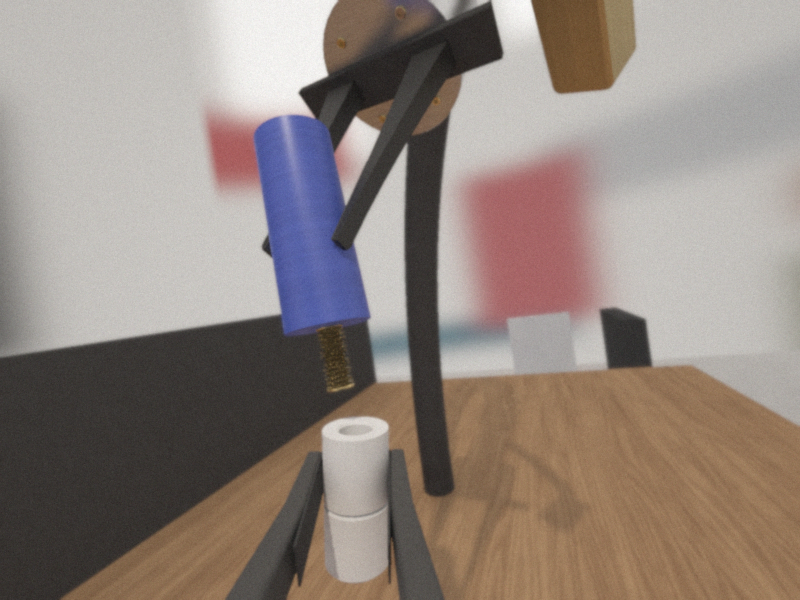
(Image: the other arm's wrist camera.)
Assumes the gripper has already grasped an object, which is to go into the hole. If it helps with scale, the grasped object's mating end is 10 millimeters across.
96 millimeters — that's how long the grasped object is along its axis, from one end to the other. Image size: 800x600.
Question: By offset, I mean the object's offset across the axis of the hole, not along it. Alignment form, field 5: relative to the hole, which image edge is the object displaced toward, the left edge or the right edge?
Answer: Left edge
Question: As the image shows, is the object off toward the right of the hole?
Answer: No
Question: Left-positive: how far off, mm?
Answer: 5 mm
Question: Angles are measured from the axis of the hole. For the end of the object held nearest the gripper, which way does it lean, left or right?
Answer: left
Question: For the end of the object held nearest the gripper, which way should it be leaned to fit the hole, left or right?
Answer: right
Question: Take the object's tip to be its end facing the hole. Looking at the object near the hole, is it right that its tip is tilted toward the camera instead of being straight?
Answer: Yes
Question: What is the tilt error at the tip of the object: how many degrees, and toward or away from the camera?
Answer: 9.5° toward the camera
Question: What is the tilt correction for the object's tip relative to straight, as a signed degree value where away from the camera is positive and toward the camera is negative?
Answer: +9.5°
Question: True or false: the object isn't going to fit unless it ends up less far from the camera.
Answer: True
